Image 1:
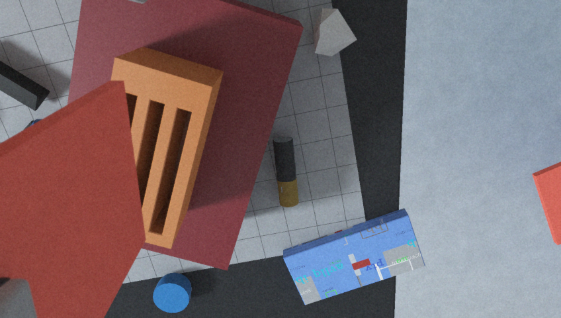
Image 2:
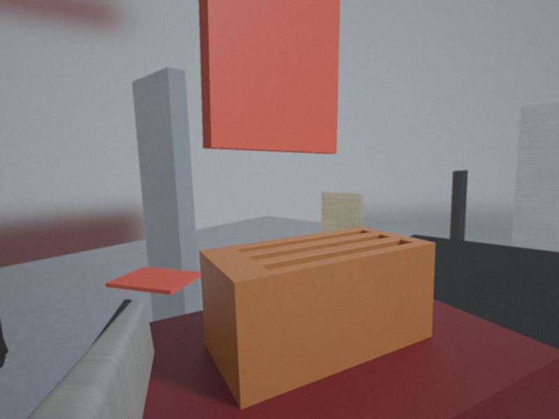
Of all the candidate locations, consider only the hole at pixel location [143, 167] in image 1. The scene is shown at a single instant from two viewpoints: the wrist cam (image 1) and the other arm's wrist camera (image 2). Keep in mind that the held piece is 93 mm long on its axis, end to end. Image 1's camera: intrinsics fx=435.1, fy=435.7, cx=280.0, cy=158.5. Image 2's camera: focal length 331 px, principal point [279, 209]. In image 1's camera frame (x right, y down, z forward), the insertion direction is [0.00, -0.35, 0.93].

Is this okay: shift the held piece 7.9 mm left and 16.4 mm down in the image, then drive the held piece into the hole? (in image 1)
No. Twist the held piece 17 deg clockwise, as seen from its rear end. Then make that move, and slide it straight in.
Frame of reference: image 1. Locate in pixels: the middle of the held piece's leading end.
[129, 165]
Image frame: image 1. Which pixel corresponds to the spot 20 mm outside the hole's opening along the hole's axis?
[129, 185]
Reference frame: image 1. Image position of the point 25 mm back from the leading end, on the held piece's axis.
[103, 196]
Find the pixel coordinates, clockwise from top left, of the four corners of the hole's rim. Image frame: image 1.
[150, 100], [164, 104], [137, 228], [124, 225]
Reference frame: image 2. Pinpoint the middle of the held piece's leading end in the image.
[280, 151]
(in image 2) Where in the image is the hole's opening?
[324, 245]
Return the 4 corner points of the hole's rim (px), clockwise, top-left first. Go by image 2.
[247, 255], [379, 234], [389, 236], [254, 259]
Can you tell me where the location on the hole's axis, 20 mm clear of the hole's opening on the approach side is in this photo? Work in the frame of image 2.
[324, 197]
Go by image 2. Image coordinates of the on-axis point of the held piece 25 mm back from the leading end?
[280, 83]
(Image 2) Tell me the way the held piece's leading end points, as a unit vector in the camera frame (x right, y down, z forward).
[0.00, 0.99, 0.13]
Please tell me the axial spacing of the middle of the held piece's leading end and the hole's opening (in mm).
38.8 mm
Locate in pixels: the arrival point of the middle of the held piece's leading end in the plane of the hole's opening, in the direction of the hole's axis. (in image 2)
[283, 250]
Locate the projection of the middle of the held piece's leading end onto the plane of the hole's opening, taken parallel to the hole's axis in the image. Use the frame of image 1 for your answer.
[156, 134]
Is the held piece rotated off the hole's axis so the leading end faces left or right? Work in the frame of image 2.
left
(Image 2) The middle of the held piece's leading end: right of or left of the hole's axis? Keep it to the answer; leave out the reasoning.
left
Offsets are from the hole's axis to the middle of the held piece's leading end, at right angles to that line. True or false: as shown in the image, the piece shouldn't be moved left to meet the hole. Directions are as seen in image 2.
True
